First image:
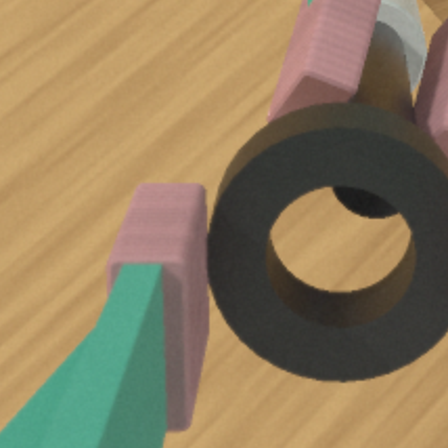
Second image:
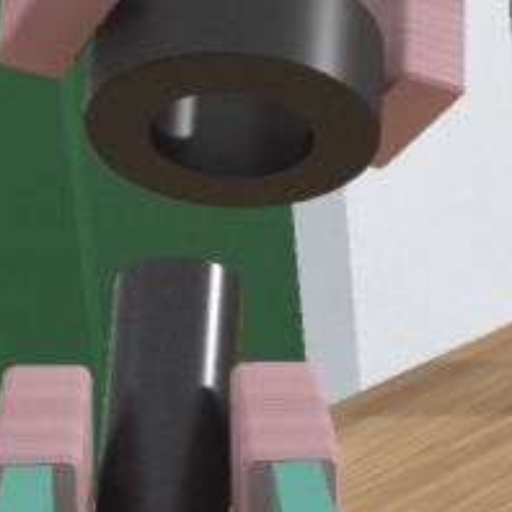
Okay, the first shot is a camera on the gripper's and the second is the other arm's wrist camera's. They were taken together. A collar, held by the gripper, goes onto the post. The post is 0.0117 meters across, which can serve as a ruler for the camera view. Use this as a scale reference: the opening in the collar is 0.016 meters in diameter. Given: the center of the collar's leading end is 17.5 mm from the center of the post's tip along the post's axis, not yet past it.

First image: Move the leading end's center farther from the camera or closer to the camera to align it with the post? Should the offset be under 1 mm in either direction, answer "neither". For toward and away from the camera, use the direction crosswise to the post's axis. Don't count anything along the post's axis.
neither
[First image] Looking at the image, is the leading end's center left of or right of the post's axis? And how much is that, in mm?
4.4 mm left
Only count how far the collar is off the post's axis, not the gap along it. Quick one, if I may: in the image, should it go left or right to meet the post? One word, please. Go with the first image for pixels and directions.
right
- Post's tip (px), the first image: (376, 173)
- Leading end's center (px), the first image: (340, 225)
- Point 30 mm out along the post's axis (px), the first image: (382, 259)
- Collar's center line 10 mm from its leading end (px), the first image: (340, 256)
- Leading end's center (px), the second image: (231, 137)
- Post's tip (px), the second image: (179, 286)
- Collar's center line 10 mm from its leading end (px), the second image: (237, 49)
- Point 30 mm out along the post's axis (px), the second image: (199, 13)
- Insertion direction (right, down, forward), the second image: [-0.07, 0.90, -0.44]
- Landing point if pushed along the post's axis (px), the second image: (221, 299)
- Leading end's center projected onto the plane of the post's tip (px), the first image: (340, 178)
